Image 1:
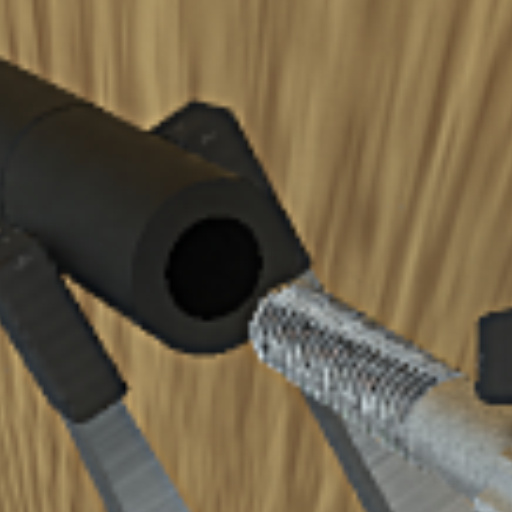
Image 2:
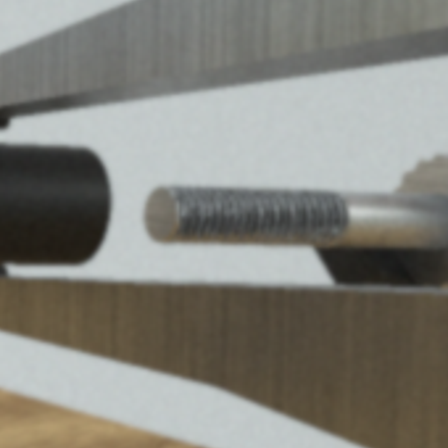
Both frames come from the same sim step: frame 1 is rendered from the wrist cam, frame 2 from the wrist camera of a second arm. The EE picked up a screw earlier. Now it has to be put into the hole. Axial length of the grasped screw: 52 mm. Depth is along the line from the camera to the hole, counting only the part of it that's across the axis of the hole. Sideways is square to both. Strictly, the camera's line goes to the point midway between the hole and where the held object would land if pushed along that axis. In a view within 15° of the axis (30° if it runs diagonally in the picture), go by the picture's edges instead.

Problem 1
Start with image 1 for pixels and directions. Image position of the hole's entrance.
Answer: x=214, y=268
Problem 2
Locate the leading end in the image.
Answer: x=290, y=323
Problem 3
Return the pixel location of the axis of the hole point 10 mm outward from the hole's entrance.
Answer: x=263, y=297
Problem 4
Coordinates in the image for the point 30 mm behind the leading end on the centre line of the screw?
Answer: x=473, y=441
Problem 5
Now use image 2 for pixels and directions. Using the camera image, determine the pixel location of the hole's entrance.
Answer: x=76, y=206
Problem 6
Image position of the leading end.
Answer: x=159, y=214
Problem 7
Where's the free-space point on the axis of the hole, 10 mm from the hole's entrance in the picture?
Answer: x=140, y=208
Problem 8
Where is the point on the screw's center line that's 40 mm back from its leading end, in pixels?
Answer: x=408, y=220
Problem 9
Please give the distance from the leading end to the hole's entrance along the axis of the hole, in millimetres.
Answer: 10.6 mm
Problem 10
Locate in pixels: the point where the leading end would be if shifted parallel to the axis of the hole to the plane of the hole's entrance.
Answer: x=90, y=212
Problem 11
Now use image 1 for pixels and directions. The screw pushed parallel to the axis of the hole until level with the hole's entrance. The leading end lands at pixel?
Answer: x=237, y=292
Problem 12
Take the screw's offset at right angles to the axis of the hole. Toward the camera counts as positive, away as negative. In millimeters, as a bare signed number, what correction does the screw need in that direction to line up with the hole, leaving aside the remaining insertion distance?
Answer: 3.3
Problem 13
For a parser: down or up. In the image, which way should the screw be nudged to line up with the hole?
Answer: up
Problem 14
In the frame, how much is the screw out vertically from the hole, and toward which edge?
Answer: 0.7 mm, toward the bottom edge
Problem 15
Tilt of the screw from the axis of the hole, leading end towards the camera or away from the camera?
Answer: Towards
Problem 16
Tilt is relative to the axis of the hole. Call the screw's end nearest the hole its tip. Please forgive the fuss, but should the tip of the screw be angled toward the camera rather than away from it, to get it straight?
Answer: No
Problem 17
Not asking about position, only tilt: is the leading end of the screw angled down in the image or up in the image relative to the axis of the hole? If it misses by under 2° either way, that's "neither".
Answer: neither
